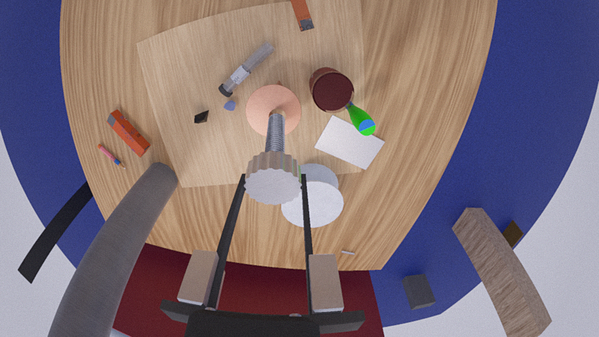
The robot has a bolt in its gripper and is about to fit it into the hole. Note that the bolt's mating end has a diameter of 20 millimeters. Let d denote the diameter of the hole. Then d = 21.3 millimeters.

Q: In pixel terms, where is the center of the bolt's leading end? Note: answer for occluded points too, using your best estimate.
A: (276, 120)

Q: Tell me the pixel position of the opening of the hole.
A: (277, 116)

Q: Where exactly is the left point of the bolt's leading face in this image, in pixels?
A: (269, 118)

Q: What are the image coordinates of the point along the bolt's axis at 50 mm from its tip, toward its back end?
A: (274, 147)

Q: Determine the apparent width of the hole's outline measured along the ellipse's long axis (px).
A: 18 px

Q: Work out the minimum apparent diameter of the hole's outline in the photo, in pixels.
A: 16 px

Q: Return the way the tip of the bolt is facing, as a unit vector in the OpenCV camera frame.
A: [-0.04, -0.72, 0.70]

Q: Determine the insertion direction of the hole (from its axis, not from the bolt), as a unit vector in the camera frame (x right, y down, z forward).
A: [-0.02, -0.53, 0.84]

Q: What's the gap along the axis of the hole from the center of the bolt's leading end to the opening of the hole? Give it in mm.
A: Unclear from this far: roughly 4 to 32 mm. A closer look would help.

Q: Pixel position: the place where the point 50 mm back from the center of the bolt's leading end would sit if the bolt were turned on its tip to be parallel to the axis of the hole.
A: (273, 137)

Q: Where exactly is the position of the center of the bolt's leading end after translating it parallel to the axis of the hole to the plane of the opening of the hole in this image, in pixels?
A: (277, 117)

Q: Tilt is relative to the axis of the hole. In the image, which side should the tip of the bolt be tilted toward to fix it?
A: Right

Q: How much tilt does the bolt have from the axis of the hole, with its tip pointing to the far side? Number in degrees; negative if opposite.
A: -13

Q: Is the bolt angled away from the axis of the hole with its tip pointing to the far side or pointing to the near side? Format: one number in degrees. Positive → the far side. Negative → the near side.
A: -13
